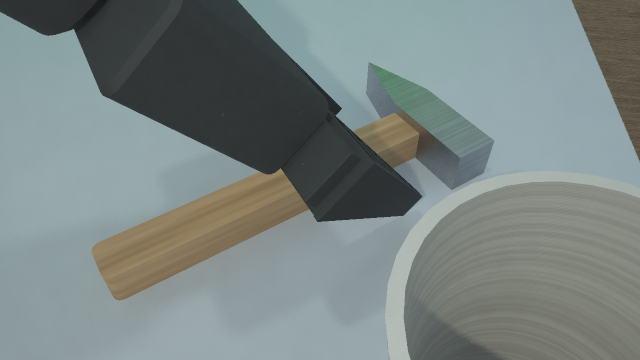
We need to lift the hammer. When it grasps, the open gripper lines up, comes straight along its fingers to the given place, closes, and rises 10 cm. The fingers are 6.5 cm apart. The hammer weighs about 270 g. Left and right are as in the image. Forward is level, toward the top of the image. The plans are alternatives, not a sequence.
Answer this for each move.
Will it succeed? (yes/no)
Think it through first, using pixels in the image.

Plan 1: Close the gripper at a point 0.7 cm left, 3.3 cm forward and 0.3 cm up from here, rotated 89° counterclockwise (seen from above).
Open fingertips: [294, 126] and [402, 90]
Their height above the table: 1.4 cm
Way in: a finger hits the hammer at [424, 91].
Answer: no

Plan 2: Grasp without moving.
Open fingertips: [334, 117] and [406, 199]
Their height above the table: 1.1 cm
Way in: clear.
The fingers overlap it by 1.2 cm from their tips.
Width at the pads: 2.1 cm
Once gripped, the pads press on it head-on.
Weight: about 270 g
Center of mass: [410, 133]
The pads can hold that.
Answer: yes
